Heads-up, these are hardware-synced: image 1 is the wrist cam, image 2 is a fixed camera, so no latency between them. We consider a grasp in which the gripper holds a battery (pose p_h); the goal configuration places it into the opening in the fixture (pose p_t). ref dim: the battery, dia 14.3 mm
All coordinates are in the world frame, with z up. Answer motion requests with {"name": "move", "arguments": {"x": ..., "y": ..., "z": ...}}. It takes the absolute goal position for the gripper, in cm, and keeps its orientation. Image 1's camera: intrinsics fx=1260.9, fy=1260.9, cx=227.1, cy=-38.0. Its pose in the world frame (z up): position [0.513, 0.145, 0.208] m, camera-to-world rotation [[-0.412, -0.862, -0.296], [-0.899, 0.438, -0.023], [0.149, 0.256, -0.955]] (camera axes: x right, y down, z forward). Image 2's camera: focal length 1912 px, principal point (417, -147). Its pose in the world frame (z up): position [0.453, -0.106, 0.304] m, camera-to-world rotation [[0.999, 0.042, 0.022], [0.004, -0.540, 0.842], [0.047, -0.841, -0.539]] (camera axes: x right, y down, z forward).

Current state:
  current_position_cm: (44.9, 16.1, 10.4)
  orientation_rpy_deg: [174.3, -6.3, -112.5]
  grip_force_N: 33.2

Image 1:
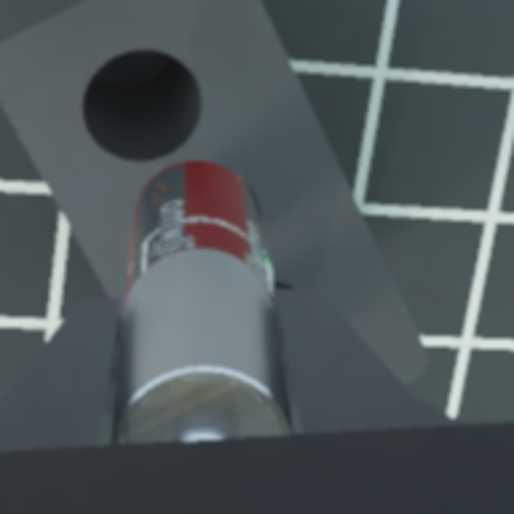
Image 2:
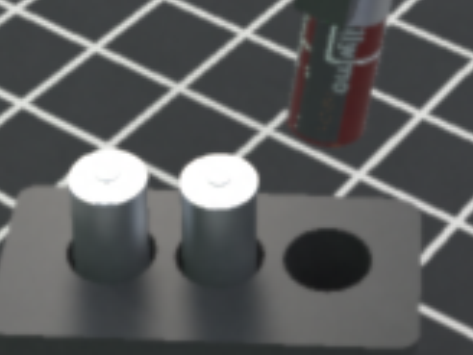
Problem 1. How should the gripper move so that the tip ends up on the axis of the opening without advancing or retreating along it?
{"name": "move", "arguments": {"x": 45.0, "y": 16.4, "z": 10.4}}
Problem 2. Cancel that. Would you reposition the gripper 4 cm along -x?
{"name": "move", "arguments": {"x": 40.9, "y": 16.1, "z": 10.4}}
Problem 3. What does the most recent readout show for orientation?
[174.3, -6.3, -112.5]
